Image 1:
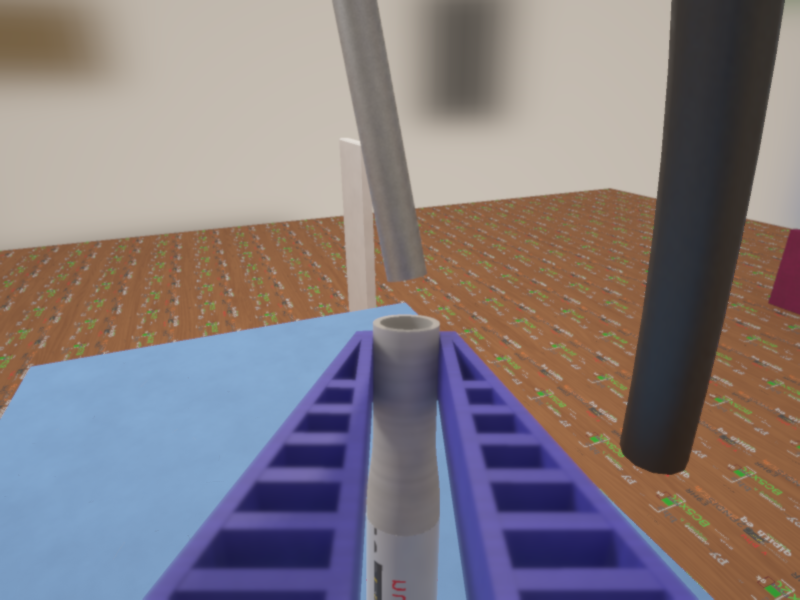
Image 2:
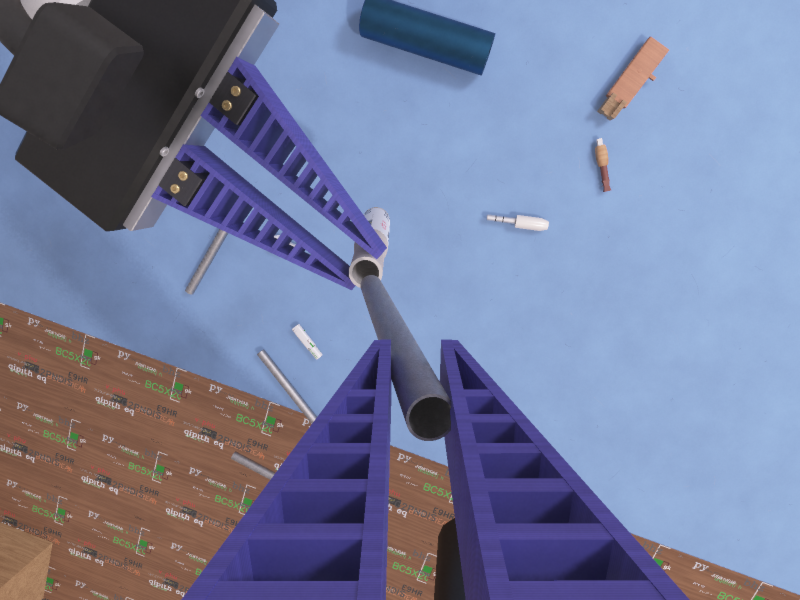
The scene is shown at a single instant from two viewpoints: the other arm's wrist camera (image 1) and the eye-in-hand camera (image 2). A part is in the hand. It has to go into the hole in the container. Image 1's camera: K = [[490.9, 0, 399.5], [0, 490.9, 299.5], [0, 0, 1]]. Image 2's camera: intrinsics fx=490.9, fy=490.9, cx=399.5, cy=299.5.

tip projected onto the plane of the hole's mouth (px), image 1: (406, 318)
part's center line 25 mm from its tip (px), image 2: (376, 296)
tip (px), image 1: (407, 276)
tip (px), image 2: (371, 285)
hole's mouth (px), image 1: (406, 322)
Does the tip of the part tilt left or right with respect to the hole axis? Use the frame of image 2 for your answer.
left
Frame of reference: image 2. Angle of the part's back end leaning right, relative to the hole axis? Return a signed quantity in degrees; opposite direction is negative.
6
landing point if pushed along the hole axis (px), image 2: (372, 278)
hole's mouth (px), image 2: (365, 273)
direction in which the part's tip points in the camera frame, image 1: [0.19, 0.96, 0.19]
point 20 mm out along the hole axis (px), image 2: (362, 286)
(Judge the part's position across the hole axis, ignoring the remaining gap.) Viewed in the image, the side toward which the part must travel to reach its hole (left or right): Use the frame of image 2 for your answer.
Left
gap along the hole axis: 11.0 mm
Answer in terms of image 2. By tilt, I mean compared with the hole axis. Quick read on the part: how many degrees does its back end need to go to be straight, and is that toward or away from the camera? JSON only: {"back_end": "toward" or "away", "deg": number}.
{"back_end": "away", "deg": 10}
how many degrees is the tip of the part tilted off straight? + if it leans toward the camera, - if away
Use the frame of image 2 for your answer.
-10°
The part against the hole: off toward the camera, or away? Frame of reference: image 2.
away
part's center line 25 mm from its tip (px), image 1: (388, 178)
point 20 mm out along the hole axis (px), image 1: (407, 243)
